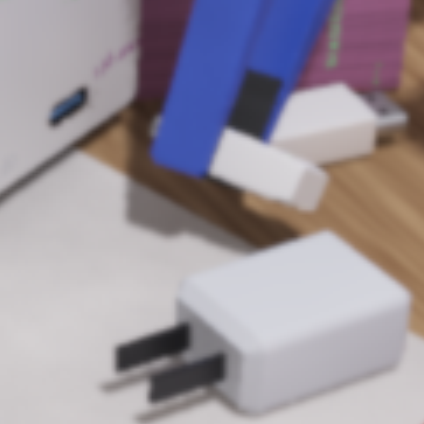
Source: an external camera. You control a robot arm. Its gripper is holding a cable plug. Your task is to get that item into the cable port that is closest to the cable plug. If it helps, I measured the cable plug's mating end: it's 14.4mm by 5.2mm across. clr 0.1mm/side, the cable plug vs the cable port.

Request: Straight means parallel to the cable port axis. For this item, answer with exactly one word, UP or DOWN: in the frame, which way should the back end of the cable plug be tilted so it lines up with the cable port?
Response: UP
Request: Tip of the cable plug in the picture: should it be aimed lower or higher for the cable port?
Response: lower
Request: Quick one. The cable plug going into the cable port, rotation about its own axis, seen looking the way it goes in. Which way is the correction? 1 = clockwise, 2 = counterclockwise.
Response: 2
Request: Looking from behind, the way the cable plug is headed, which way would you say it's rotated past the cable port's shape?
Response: Clockwise.
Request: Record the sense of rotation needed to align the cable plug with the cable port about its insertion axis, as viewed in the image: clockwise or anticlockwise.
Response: anticlockwise
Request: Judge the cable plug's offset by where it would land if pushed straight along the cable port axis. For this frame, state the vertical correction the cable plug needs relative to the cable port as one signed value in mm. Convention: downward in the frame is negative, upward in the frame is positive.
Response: -2.7 mm
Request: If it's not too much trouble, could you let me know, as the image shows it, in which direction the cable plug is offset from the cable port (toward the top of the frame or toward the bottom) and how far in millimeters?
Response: Toward the top of the frame, 2.7 mm
